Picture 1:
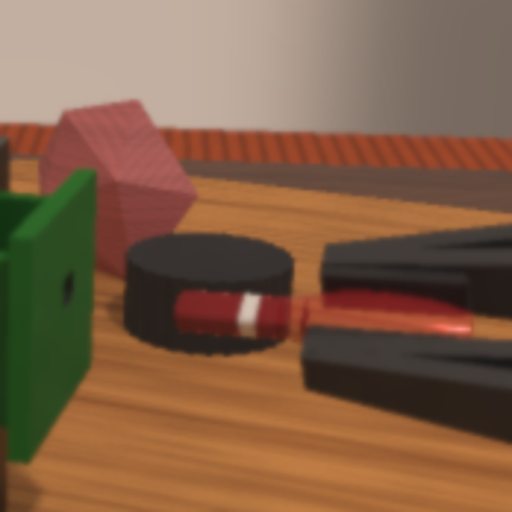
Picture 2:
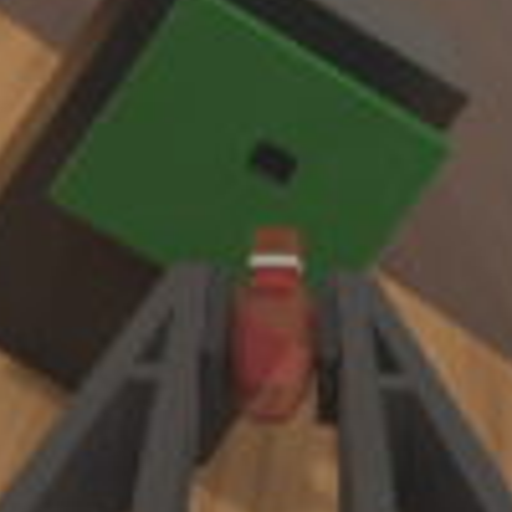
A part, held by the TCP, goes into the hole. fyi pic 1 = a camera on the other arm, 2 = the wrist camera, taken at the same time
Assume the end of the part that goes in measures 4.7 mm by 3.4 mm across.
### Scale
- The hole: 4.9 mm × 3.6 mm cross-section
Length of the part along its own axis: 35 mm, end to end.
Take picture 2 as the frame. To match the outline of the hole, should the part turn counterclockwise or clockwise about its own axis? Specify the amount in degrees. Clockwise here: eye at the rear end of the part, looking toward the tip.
Unclear from this view: somewhere between 45° clockwise and 16° clockwise. I'd look again from closer, or from another side.
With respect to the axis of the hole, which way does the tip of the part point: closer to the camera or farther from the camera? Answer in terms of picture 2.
Farther
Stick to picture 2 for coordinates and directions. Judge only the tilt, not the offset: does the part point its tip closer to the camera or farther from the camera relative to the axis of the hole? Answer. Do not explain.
Farther
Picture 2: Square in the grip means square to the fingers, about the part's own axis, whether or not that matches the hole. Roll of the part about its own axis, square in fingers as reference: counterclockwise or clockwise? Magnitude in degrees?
Can't tell exactly from this view: probably between 11° clockwise and 19° counterclockwise. I'd look again from closer, or from another side.
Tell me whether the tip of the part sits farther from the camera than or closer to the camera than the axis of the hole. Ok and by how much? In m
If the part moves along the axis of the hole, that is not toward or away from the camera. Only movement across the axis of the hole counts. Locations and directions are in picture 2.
Farther, 0.002 m
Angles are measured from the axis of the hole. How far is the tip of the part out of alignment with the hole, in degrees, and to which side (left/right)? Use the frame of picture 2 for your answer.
2 degrees, right
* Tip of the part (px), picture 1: (178, 310)
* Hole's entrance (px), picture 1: (68, 289)
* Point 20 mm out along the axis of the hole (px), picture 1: (227, 304)
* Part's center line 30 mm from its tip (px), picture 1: (426, 328)
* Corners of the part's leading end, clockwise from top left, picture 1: (180, 291), (183, 306), (176, 329), (173, 315)
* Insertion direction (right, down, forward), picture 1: [-0.96, -0.10, 0.24]
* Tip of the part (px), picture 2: (274, 241)
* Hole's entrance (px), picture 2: (272, 164)
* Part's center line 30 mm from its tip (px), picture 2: (269, 374)
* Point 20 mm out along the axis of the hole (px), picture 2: (278, 252)
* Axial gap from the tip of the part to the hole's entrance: 0.014 m
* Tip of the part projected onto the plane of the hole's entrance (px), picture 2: (270, 180)
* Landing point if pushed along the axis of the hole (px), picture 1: (69, 299)
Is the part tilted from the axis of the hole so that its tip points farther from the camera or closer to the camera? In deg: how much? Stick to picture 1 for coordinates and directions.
Farther, 6°
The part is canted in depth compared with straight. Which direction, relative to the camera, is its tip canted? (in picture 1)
Away from the camera
